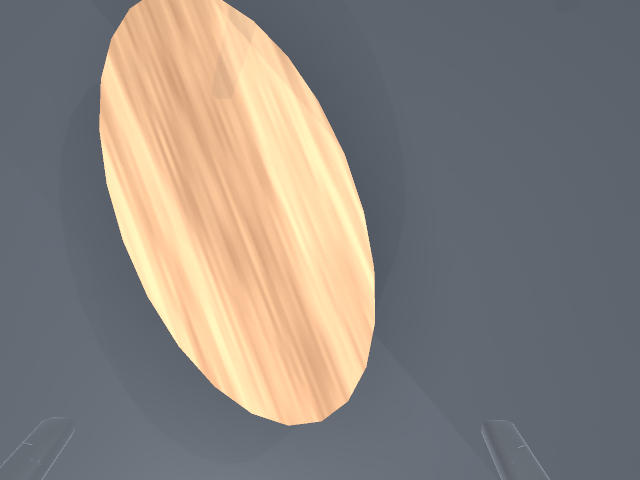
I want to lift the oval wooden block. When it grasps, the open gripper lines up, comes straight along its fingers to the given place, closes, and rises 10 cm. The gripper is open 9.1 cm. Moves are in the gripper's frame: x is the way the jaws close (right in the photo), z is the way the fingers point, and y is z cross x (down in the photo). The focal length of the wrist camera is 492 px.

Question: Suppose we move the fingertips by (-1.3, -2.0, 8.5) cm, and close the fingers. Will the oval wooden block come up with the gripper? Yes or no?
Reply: No
